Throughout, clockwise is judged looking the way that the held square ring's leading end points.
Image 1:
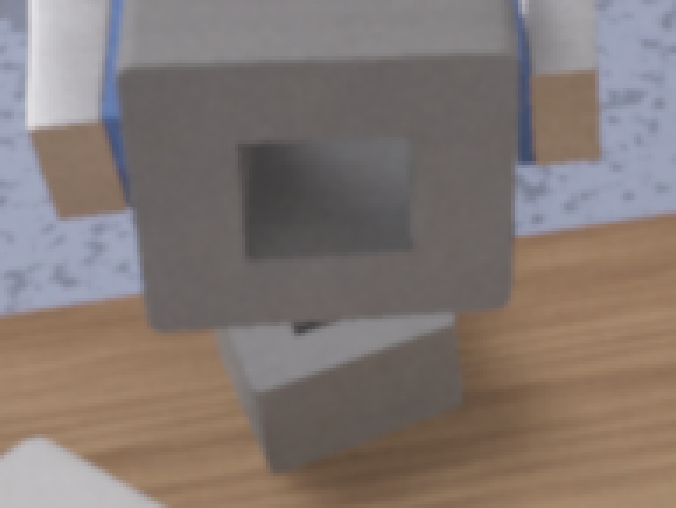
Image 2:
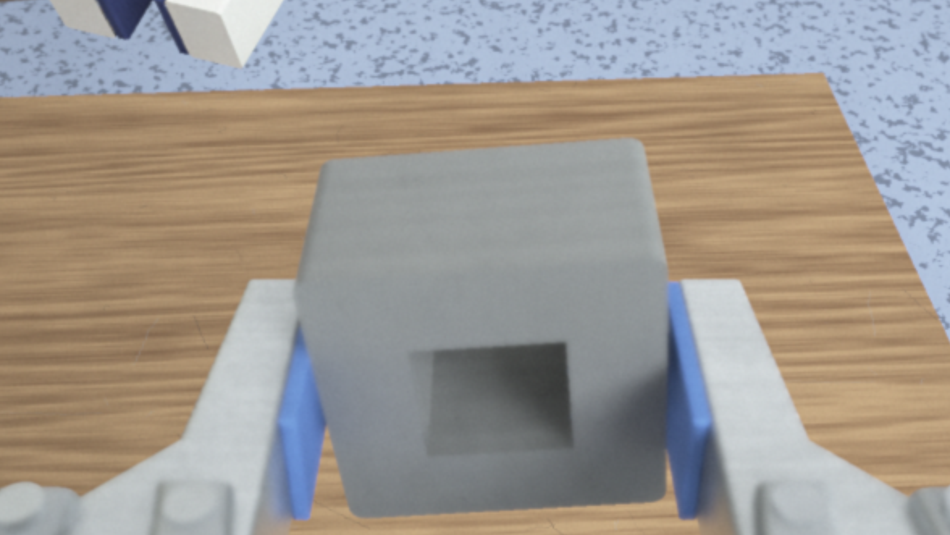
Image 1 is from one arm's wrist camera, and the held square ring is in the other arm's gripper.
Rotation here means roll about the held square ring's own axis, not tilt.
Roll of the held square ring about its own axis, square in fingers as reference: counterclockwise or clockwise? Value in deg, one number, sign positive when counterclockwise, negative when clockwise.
+5
